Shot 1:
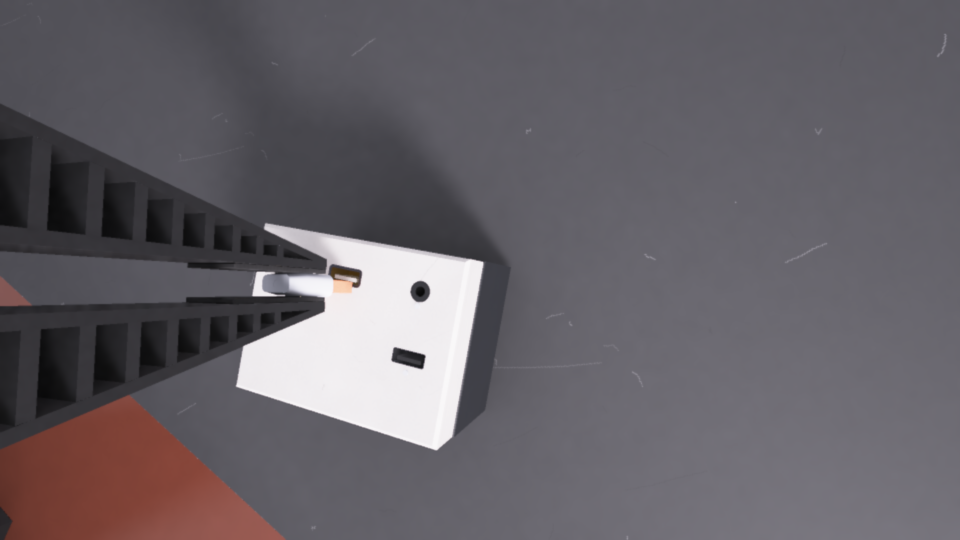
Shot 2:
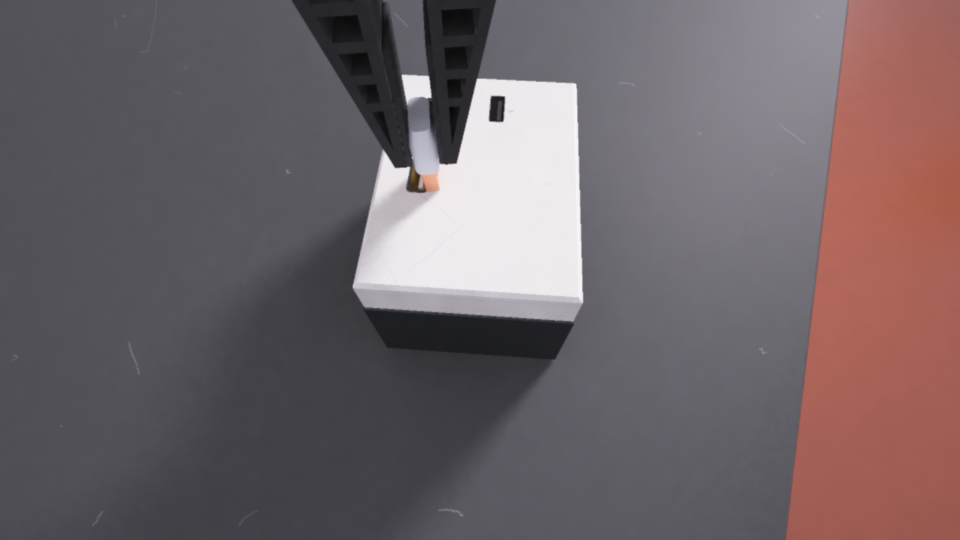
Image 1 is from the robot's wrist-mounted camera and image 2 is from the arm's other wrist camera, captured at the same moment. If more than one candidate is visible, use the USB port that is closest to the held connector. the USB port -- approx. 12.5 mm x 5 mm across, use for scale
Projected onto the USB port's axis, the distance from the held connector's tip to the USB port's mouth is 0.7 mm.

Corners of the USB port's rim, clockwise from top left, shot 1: (332, 266), (360, 272), (357, 285), (329, 279)
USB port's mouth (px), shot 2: (419, 174)
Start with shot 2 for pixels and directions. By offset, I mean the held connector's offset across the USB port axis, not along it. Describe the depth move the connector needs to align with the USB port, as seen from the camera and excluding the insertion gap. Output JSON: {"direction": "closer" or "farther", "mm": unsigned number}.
{"direction": "farther", "mm": 2.0}
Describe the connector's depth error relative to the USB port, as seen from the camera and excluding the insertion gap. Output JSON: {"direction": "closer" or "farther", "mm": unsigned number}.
{"direction": "closer", "mm": 2.0}
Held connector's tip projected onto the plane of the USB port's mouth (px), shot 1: (340, 287)
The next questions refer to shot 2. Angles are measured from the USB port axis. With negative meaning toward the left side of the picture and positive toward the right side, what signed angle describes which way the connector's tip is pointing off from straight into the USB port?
+2.2°
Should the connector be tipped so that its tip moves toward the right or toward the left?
Its tip should move toward the left.
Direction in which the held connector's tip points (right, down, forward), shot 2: [0.02, 0.36, 0.93]
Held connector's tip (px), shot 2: (432, 176)
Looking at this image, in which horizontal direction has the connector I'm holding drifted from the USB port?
To the right.
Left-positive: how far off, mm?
-4.1 mm
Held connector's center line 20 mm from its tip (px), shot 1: (299, 284)
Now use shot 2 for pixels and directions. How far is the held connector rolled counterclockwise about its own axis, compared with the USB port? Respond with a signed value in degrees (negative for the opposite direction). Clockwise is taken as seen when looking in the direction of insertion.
9.5
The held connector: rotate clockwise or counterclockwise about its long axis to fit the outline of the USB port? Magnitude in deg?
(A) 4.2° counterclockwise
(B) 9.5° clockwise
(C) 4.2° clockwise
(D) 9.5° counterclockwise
B
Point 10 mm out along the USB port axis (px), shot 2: (415, 154)
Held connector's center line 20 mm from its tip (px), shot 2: (423, 138)
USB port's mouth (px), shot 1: (344, 276)
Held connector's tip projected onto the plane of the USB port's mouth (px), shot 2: (432, 177)
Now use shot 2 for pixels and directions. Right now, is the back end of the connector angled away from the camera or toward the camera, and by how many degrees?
Toward the camera, 5.2 degrees
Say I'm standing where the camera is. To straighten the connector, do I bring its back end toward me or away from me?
Away
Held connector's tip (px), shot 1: (339, 287)
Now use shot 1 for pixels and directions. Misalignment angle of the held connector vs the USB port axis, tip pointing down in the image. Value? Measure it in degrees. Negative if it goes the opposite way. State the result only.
1.6
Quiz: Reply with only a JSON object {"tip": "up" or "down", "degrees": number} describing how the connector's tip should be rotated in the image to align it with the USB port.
{"tip": "up", "degrees": 1.6}
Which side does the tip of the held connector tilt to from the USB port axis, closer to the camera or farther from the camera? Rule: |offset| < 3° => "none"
Closer
